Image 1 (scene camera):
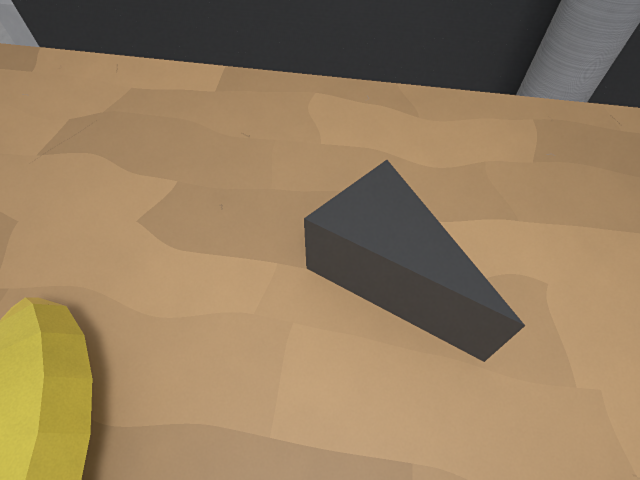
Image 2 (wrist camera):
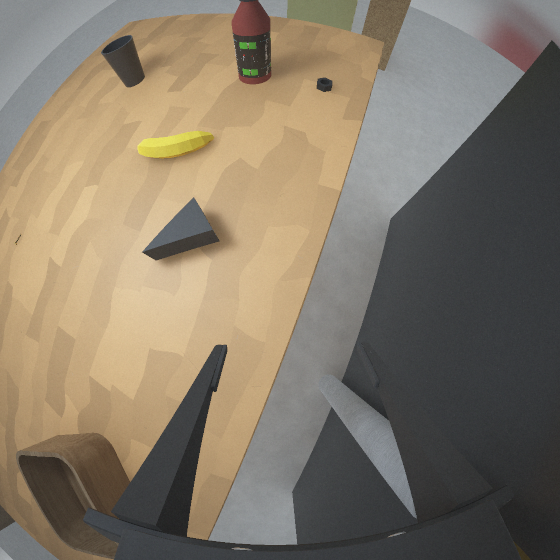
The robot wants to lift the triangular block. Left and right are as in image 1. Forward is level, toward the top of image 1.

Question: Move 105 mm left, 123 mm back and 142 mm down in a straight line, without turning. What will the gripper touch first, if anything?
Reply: The triangular block
